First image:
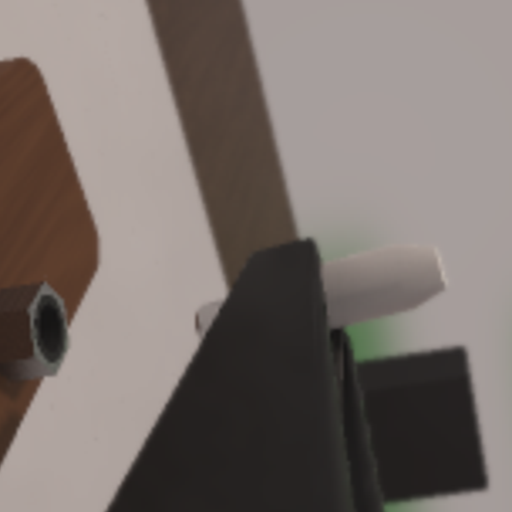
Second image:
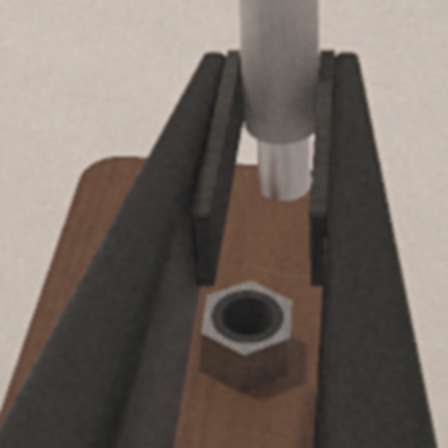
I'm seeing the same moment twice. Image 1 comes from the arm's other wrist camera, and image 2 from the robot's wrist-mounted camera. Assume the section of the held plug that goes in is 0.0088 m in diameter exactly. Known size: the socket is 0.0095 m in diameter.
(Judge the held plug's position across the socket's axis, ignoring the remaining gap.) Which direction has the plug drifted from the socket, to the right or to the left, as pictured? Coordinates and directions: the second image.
It has drifted to the right.

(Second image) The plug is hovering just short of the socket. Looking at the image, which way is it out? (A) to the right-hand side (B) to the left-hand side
A

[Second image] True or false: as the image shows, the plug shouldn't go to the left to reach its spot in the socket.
False

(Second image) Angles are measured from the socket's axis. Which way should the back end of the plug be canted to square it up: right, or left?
It should be canted right.

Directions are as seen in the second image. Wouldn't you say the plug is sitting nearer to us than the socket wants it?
Yes

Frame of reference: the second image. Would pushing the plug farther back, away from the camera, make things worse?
No
